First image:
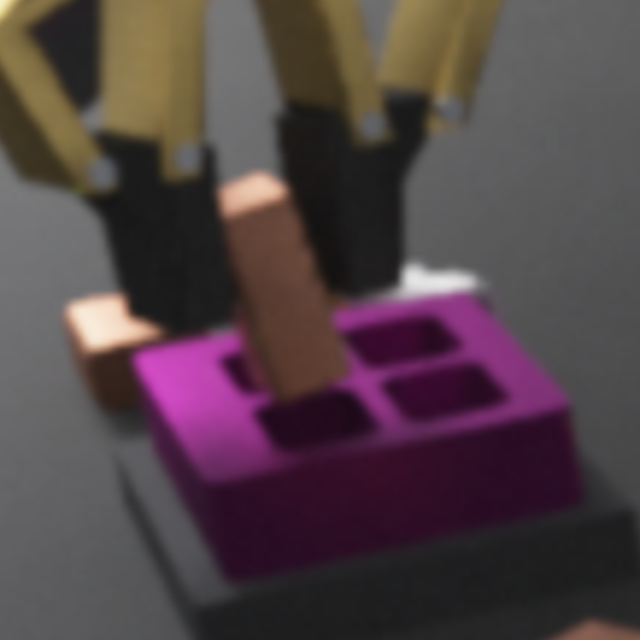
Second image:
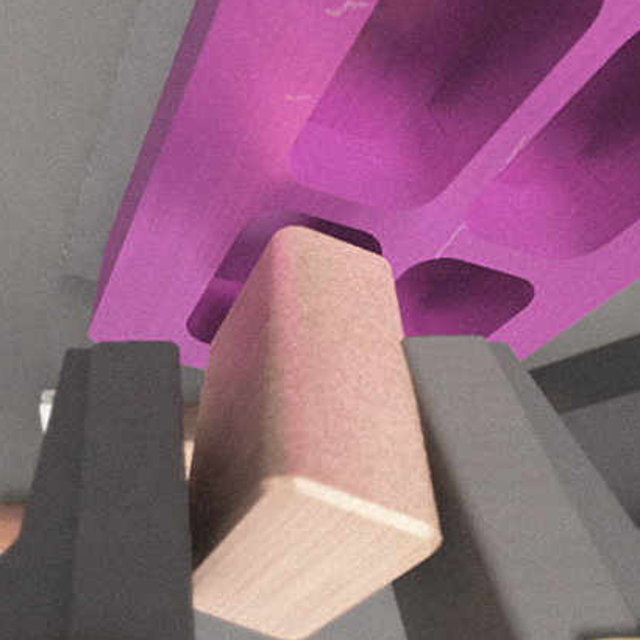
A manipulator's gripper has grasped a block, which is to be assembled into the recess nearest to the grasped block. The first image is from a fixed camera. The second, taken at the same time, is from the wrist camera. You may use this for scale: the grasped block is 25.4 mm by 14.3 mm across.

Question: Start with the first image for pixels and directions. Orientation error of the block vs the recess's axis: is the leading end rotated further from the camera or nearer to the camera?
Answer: Nearer

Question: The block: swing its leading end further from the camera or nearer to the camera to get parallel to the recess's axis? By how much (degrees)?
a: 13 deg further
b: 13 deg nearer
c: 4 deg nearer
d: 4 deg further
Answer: d

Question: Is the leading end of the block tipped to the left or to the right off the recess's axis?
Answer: Right

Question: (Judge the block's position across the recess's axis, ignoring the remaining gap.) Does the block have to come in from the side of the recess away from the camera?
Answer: Yes

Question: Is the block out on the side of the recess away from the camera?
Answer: Yes

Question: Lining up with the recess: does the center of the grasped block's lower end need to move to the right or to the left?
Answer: Right

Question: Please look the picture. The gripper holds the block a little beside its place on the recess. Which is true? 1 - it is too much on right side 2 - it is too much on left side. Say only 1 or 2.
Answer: 2

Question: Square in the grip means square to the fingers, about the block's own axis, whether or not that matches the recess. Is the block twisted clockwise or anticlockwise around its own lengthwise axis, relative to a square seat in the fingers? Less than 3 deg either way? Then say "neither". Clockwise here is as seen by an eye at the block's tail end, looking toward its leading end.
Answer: Clockwise
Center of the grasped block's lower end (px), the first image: [303, 379]
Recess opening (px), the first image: [315, 418]
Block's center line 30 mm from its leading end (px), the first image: [242, 210]
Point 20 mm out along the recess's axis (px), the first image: [294, 304]
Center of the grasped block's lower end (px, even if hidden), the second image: [292, 311]
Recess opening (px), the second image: [275, 294]
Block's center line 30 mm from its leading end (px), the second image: [287, 549]
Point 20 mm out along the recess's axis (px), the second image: [287, 429]
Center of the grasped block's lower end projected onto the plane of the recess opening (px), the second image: [288, 276]
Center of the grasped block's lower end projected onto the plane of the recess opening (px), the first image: [310, 412]

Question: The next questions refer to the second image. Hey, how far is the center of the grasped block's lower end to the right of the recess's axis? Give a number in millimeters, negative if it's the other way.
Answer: 1.9

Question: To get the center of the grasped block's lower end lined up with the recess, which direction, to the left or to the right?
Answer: Left
